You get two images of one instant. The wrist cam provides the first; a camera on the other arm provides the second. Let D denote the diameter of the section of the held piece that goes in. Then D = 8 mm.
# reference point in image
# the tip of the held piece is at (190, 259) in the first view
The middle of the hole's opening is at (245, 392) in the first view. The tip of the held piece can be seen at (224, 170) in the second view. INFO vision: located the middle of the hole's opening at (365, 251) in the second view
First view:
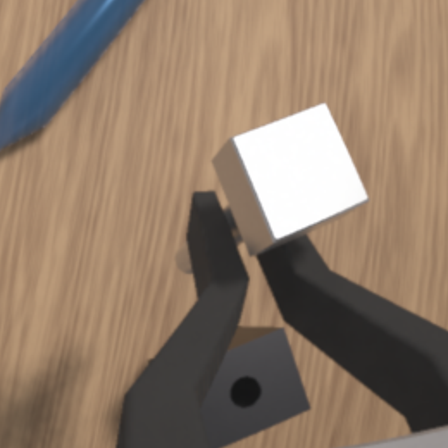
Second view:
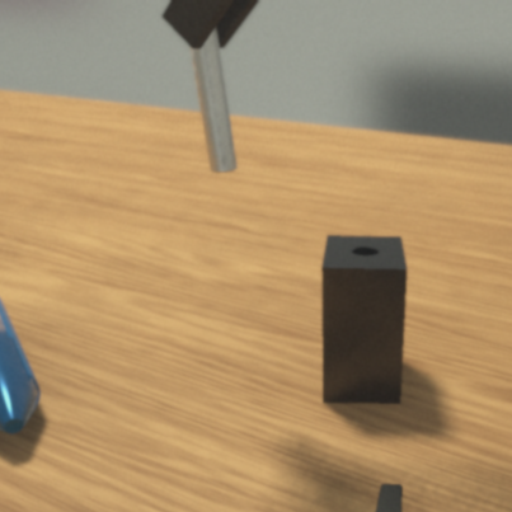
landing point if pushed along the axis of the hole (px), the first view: (168, 266)
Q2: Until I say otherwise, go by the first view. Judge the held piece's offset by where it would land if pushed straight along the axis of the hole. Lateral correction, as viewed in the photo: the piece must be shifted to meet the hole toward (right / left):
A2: Right
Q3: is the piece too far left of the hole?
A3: yes
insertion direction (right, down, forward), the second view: [-0.03, 0.91, 0.40]
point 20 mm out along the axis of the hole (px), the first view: (268, 399)
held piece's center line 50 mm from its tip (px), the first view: (248, 213)
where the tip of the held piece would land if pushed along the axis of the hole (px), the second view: (230, 258)
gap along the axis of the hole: 28 mm
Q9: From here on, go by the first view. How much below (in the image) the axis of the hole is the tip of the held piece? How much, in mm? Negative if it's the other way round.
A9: -39
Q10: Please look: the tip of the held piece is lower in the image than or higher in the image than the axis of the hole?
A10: higher
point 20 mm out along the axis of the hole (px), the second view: (366, 192)
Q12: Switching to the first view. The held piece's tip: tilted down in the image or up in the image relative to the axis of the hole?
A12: down
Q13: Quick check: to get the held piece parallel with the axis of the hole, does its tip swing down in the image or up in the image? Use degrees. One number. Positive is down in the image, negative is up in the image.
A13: -5.5
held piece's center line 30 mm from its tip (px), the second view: (207, 65)
